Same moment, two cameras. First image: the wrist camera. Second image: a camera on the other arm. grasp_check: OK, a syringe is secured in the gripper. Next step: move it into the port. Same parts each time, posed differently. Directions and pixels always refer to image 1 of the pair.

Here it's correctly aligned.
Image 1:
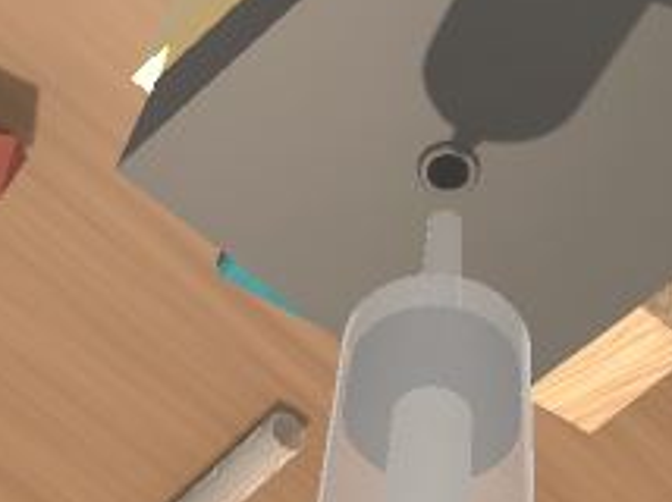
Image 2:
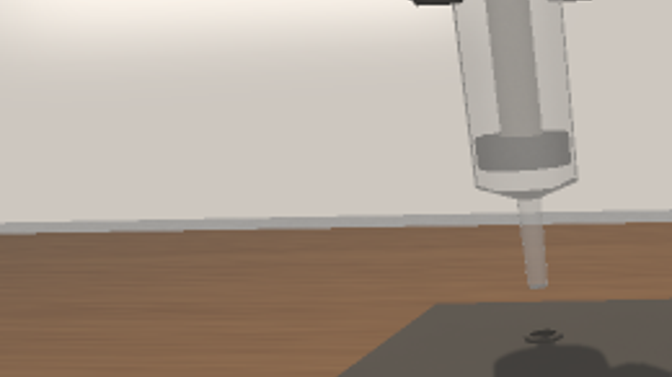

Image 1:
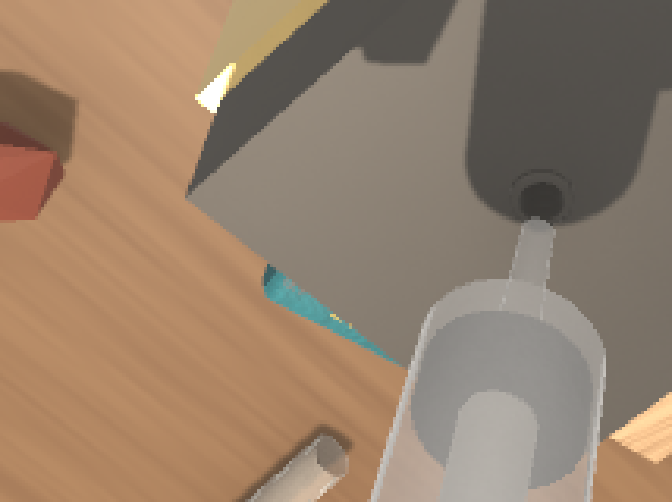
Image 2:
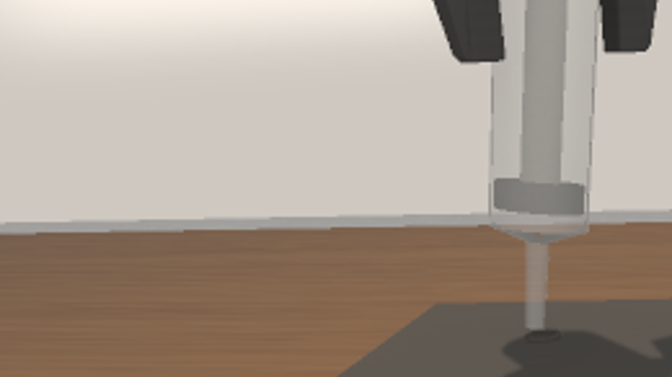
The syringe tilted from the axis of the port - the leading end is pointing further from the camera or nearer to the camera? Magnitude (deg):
Further, 1 deg

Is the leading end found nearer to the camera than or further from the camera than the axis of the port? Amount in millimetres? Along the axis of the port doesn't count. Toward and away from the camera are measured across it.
Further, 4 mm

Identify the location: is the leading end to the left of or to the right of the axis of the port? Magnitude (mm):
Left, 1 mm

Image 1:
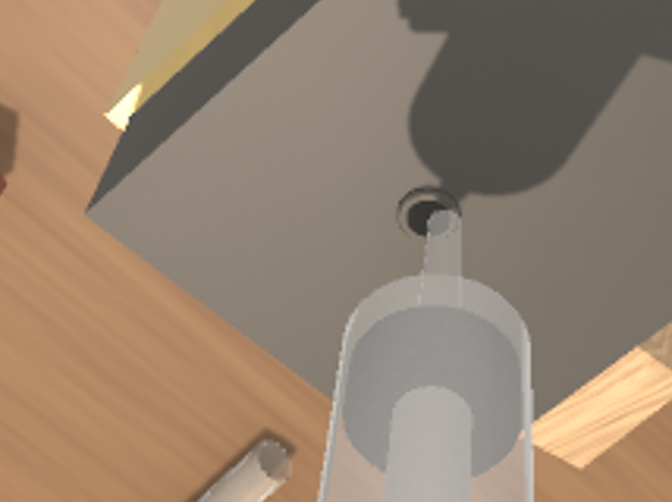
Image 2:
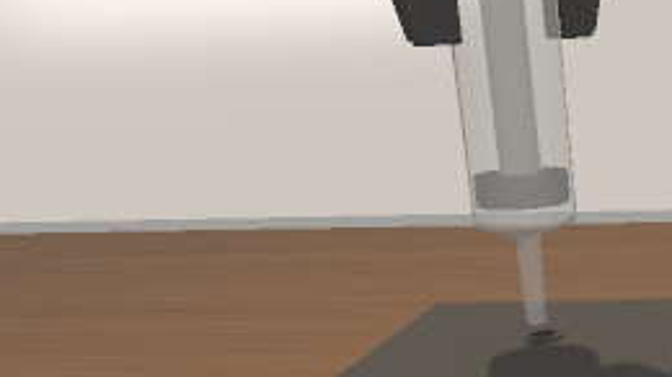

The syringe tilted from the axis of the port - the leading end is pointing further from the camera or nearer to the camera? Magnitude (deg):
0 deg

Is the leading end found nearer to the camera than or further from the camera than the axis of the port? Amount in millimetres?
Nearer, 2 mm

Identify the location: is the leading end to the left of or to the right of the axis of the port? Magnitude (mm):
Right, 2 mm
